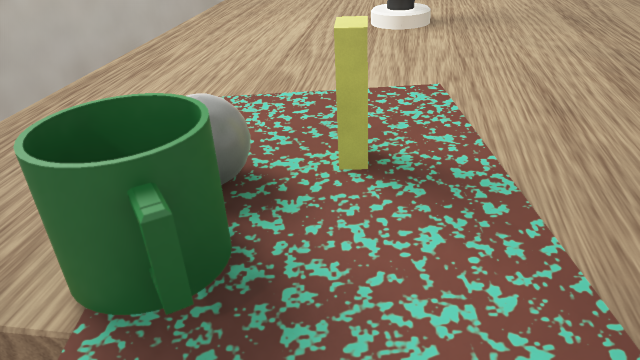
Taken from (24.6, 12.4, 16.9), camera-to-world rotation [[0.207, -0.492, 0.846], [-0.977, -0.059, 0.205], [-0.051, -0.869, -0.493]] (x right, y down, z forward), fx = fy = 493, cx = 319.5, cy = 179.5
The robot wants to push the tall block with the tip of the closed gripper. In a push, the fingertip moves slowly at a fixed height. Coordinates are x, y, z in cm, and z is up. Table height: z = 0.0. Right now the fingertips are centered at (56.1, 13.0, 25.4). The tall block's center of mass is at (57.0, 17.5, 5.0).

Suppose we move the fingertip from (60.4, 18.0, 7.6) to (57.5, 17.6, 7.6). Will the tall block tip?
Yes
